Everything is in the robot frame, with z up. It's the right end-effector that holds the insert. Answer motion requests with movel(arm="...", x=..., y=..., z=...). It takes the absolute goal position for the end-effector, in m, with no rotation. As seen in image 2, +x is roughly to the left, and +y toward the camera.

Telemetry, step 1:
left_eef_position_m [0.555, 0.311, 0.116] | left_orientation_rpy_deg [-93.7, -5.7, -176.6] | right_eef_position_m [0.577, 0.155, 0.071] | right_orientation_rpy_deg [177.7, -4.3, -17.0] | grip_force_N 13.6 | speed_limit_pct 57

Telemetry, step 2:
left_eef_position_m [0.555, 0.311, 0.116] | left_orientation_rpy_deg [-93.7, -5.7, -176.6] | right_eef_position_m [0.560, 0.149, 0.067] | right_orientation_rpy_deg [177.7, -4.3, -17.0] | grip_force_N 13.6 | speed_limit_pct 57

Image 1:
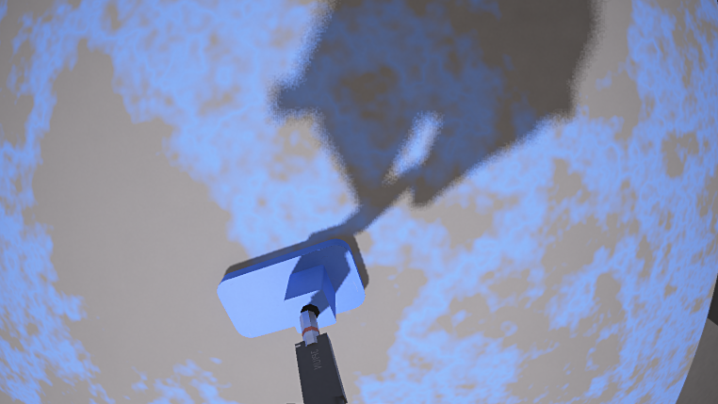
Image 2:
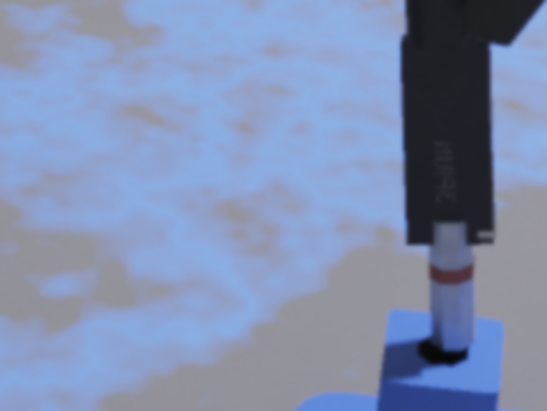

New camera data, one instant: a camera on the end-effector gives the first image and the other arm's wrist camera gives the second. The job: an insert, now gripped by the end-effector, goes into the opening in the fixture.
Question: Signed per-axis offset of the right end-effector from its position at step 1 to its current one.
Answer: [-0.017, -0.006, -0.004]

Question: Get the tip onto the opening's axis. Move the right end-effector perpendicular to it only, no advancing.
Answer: movel(arm="right", x=0.561, y=0.150, z=0.067)
